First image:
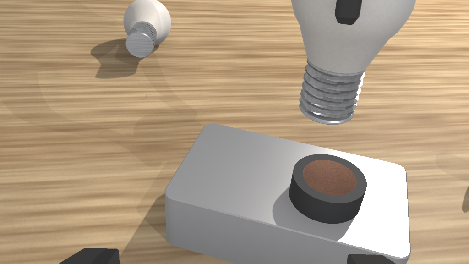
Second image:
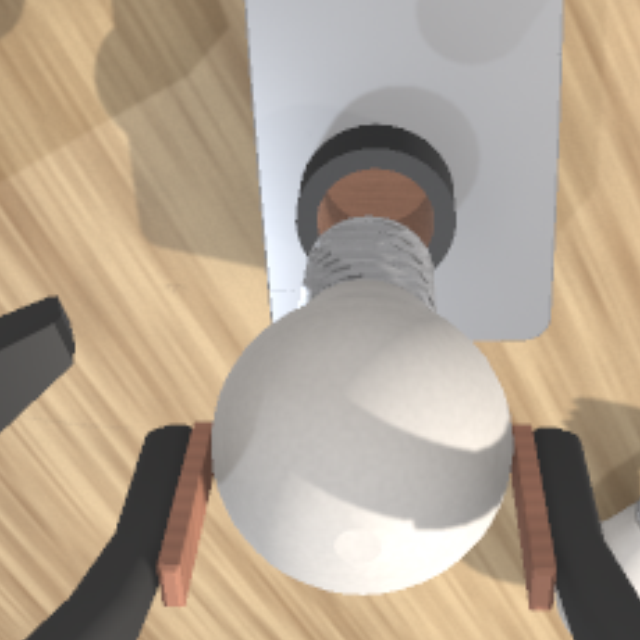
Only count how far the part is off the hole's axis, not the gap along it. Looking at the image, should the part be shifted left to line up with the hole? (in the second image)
No
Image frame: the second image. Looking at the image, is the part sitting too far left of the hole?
Yes
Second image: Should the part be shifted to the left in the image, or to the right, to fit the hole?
It should be shifted to the right.
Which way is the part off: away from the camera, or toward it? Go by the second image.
toward
